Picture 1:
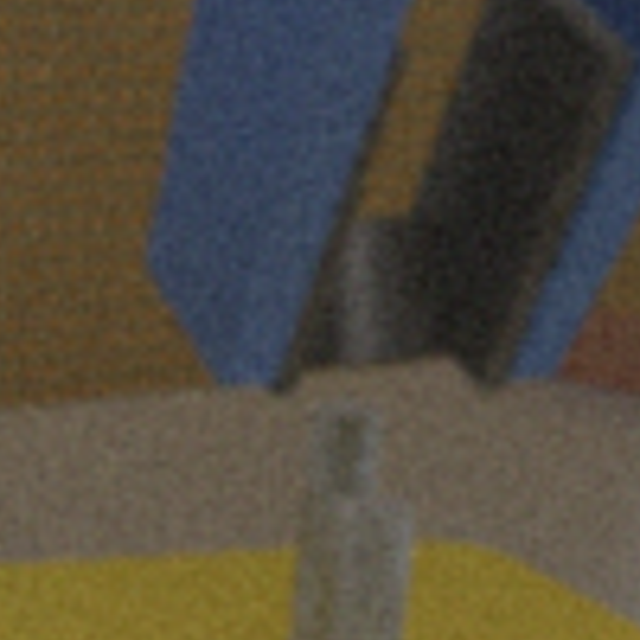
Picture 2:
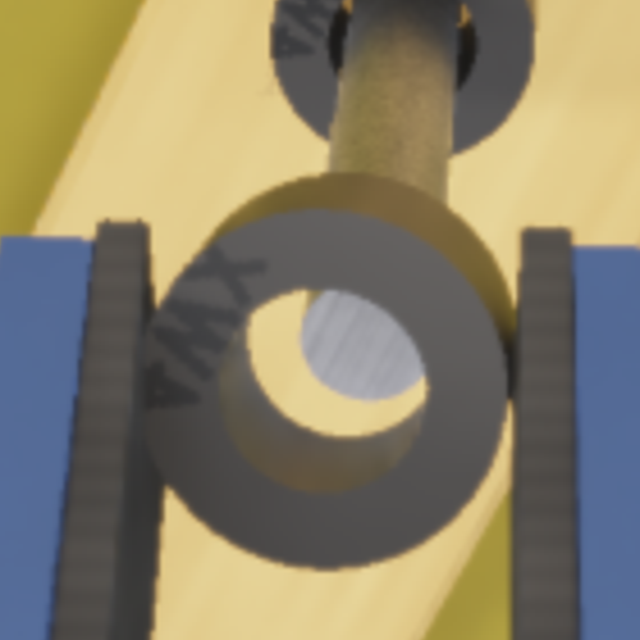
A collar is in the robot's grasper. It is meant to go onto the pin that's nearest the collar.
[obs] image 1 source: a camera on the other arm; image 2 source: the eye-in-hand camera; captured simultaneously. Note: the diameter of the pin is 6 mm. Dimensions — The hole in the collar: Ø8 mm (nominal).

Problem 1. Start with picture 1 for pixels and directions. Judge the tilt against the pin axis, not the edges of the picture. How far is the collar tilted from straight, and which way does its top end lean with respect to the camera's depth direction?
12 degrees, top end away from the camera
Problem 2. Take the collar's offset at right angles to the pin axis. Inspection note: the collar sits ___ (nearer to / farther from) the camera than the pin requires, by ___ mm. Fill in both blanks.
Farther from, 3.6 mm
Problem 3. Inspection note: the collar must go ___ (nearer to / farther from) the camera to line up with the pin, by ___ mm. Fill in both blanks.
Nearer to, 3.6 mm
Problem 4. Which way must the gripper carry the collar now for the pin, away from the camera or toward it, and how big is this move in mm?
Toward the camera, 3.6 mm.
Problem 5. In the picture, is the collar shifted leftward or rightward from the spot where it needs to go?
It's shifted leftward.
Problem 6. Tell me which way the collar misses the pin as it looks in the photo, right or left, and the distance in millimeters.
Left, 2.6 millimeters
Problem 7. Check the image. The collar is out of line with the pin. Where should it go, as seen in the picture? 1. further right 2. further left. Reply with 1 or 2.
1
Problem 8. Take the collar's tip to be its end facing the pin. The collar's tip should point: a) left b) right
a
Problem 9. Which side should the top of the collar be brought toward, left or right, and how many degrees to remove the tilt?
Right, 9°
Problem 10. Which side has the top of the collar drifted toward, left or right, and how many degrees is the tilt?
Left, 9°
